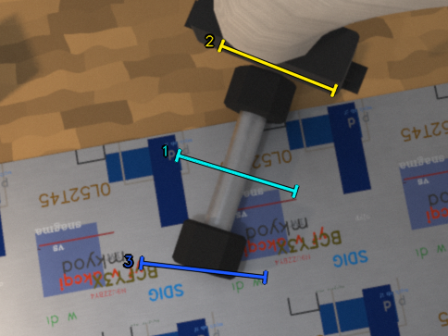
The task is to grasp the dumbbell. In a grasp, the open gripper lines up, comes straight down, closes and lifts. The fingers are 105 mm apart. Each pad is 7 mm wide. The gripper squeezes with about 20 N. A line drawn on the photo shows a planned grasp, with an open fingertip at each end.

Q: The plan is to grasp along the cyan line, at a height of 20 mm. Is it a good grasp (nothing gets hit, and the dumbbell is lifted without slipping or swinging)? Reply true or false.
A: true
